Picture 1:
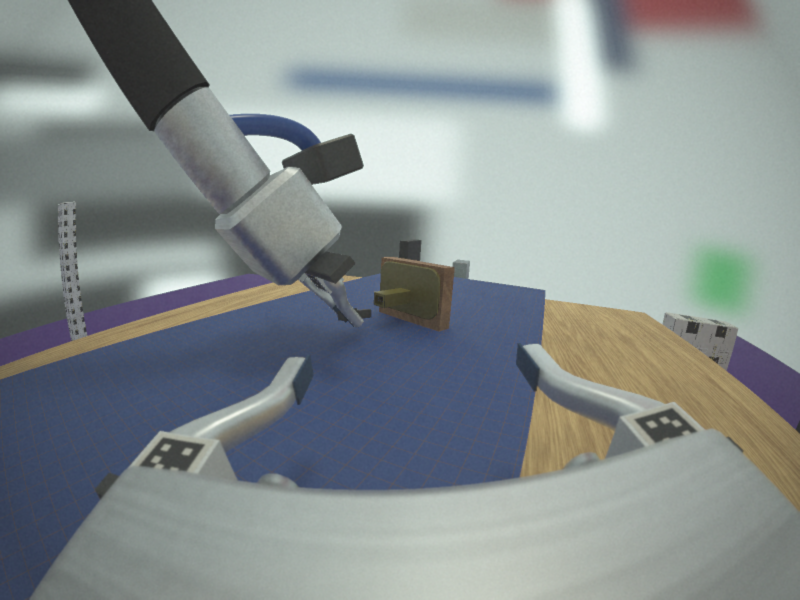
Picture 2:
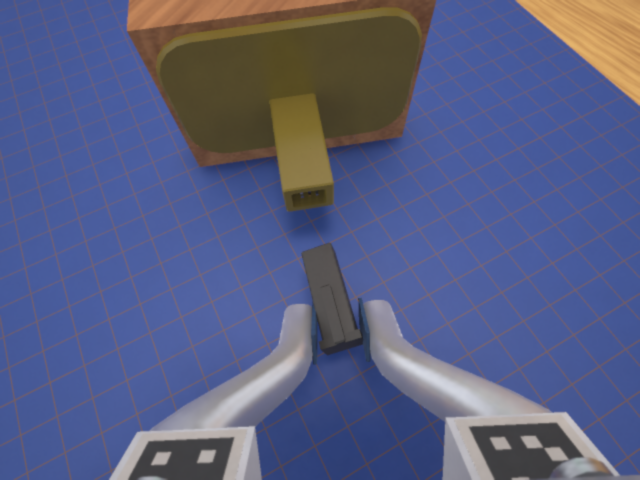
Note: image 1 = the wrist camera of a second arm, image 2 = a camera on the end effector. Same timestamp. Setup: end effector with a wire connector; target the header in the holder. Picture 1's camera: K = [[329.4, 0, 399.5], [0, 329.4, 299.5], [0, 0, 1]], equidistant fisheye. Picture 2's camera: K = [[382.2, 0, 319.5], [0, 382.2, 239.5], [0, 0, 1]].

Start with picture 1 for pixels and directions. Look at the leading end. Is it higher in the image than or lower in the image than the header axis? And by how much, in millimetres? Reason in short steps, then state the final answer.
Leading end at (367, 313), header at (378, 300)
Gap along the axis ≈ 11.4 mm
Pushed straight in, it lands at (378, 311)
Its miss has a component of 10.9 px toward the bottom of the picture
Scale that way ≈ 1.25 px/mm
Offset = 10.9 / 1.25 = 8.7 mm
Answer: lower, 8.7 mm
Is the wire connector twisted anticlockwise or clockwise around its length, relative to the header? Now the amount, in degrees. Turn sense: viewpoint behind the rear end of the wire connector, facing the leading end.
anticlockwise, 12°
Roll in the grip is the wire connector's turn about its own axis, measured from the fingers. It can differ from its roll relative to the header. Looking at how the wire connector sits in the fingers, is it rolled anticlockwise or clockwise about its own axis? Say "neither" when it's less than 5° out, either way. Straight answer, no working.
anticlockwise
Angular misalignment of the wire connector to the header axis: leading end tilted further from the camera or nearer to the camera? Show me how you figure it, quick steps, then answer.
Leading end at (367, 313)
20 mm back along its center line: (348, 315)
If it were straight, that would be at (347, 317)
The difference has a component of 1.6 px nearer to the camera
At about 0.79 px/mm, that's 1.6 / 0.79 = 2.0 mm
Its rear end leans asin(2.0 / 20) = 6° that way, so its leading end points further from the camera
Answer: further
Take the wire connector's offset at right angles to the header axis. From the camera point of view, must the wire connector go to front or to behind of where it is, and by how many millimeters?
To front, 2.8 mm
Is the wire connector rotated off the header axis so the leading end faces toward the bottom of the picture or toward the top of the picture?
down
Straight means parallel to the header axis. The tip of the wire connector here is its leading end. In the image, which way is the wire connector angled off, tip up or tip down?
Tip down
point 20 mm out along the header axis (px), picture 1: (359, 303)
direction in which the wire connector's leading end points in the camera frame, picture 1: [0.63, -0.04, 0.77]
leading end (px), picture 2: (318, 251)
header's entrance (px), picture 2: (309, 198)
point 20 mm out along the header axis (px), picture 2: (321, 269)
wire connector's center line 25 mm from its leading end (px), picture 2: (342, 340)
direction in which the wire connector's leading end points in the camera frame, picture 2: [-0.23, -0.84, 0.50]
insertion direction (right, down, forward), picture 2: [-0.16, -0.90, 0.41]
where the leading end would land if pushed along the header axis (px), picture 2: (311, 215)
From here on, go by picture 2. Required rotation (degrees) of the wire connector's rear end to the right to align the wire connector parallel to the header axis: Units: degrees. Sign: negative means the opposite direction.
-5
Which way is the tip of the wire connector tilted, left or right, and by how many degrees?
Left, 5 degrees
